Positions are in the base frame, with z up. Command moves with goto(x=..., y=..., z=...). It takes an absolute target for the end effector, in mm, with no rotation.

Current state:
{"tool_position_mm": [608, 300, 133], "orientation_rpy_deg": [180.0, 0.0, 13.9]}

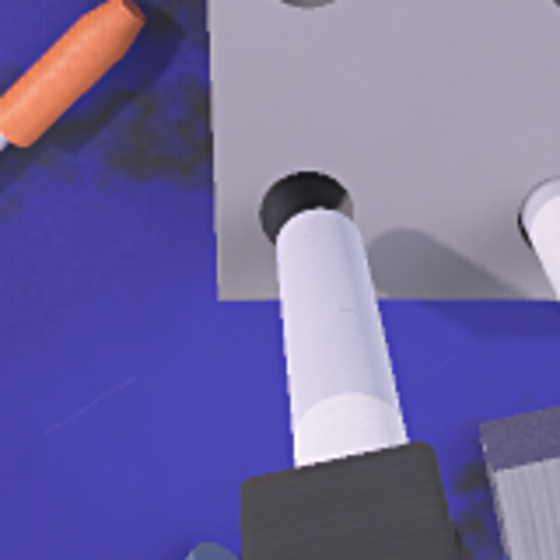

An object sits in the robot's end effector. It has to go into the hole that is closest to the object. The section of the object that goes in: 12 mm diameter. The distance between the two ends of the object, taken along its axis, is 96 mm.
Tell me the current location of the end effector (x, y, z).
[608, 300, 133]
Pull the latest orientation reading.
[180.0, 0.0, 13.9]
